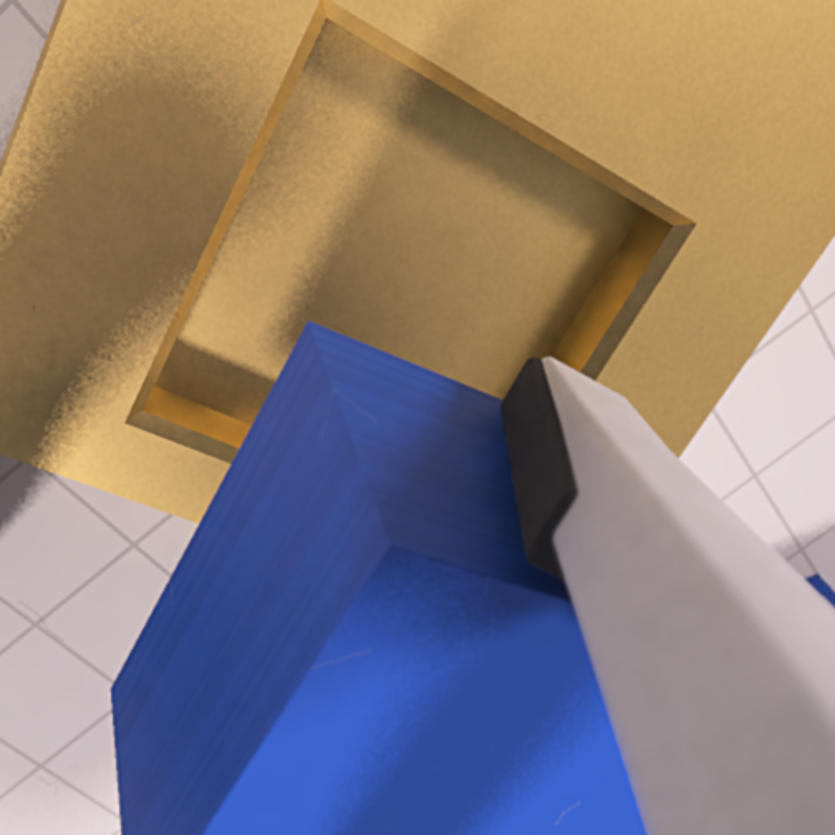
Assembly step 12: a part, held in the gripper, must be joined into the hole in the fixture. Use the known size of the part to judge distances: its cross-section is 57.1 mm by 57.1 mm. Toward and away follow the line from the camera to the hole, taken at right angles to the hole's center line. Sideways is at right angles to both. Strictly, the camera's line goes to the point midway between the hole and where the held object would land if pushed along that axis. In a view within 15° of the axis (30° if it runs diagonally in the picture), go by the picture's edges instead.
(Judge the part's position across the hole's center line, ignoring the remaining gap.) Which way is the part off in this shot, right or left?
It's off to the left.
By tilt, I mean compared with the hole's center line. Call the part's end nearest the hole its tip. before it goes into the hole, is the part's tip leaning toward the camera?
yes
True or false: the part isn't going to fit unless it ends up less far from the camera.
True
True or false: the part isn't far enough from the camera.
False
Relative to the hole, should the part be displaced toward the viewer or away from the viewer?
Toward the viewer
